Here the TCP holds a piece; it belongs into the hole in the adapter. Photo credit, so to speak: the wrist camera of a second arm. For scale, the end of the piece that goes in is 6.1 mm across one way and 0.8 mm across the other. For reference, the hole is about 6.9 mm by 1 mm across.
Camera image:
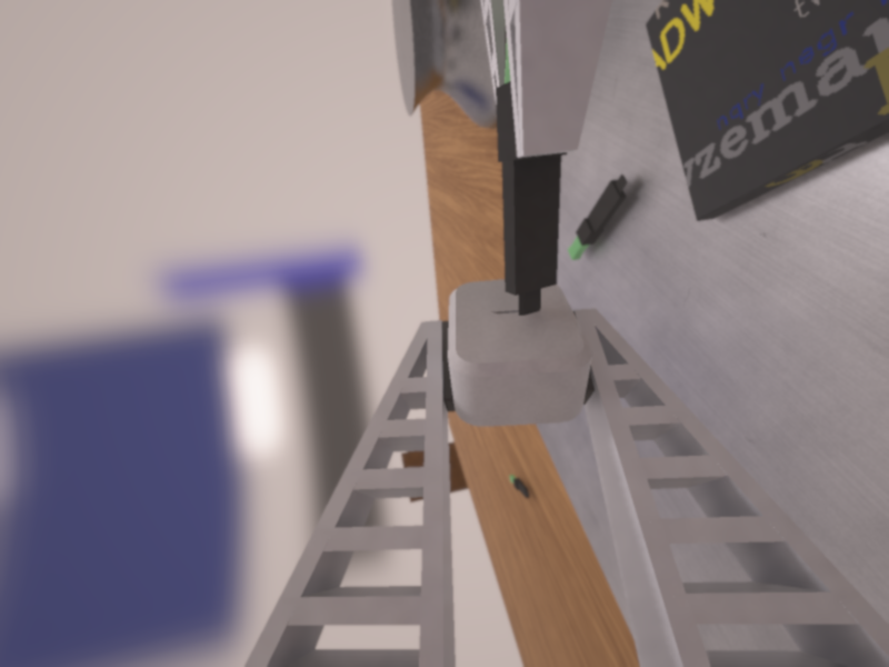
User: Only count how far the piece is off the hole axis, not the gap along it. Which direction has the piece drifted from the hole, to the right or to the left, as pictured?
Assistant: It has drifted to the right.

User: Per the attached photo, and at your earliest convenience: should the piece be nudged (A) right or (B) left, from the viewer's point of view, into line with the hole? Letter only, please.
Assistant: B
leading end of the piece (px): (531, 312)
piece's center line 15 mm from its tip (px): (531, 242)
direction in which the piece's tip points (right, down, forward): [0.10, 0.91, 0.40]
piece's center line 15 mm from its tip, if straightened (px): (534, 246)
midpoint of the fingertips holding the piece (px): (534, 157)
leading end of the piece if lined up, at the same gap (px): (507, 310)

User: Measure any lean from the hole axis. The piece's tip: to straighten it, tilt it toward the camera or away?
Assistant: Away, by 12.1°.
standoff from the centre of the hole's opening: 0.001 m

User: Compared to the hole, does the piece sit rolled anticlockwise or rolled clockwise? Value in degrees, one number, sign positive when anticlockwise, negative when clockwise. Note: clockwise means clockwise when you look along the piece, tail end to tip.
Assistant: 29.1

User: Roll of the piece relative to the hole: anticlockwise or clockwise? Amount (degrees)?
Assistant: anticlockwise, 29.1°

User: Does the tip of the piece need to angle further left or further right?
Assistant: Further left

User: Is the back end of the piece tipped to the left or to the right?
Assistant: left

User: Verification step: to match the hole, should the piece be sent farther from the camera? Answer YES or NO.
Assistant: YES

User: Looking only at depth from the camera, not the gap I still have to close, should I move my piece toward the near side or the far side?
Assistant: Toward the far side.
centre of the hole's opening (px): (507, 312)
